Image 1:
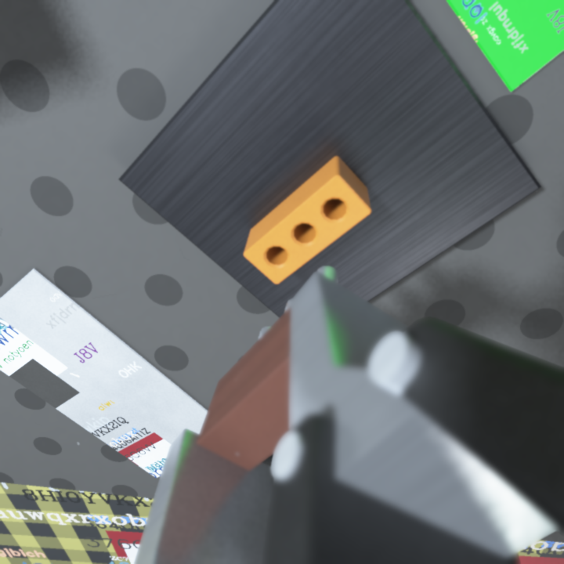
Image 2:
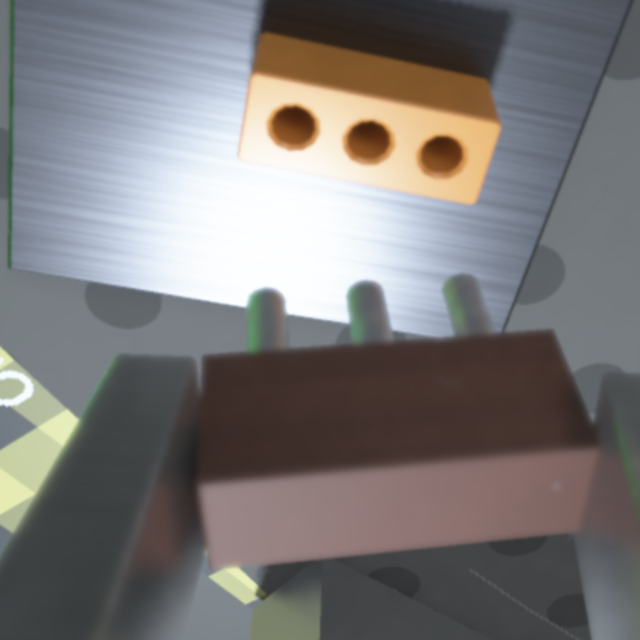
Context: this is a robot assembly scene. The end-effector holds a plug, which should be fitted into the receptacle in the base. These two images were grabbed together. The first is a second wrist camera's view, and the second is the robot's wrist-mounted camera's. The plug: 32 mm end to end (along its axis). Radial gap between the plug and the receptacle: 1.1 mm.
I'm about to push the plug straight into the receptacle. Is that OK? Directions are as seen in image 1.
No. Tilt the plug's back end 5° right and 4° toward the camera, pivoting on its leading end. Roll it 12° clockwise, as seen from its back end. Shift the plug 1.3 mm away from the camera. Then push it straight in.
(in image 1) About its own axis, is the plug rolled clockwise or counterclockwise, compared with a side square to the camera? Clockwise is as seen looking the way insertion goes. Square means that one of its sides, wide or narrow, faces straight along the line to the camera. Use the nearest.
clockwise
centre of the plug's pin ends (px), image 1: (296, 306)
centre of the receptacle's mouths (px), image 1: (304, 234)
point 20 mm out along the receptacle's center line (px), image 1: (301, 269)
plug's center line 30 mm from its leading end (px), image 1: (272, 410)
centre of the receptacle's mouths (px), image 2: (368, 142)
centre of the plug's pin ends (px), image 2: (364, 294)
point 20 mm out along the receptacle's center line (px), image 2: (370, 209)
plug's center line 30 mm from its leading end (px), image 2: (400, 493)
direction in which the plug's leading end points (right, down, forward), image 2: [-0.14, -0.58, 0.80]
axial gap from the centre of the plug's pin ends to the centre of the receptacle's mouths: 38.1 mm
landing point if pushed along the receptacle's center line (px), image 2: (363, 148)
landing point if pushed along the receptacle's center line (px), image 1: (303, 230)
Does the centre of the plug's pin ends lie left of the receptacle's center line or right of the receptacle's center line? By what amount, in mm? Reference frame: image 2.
left, 0.9 mm
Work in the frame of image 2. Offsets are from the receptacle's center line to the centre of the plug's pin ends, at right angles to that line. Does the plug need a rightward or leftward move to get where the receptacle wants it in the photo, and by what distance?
Rightward, 0.9 mm
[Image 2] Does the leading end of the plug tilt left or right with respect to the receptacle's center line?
left
